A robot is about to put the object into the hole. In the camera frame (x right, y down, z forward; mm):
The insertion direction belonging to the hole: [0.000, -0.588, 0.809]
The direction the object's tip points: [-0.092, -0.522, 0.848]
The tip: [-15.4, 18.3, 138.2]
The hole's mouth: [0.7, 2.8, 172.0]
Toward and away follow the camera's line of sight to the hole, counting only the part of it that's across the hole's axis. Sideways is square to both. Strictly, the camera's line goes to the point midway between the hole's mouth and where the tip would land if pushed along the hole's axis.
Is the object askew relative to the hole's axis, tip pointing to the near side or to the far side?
Far side

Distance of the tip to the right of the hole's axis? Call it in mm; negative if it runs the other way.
-17

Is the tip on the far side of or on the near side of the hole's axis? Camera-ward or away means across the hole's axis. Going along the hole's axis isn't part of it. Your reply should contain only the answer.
Near side

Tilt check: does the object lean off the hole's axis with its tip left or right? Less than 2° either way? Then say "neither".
Left
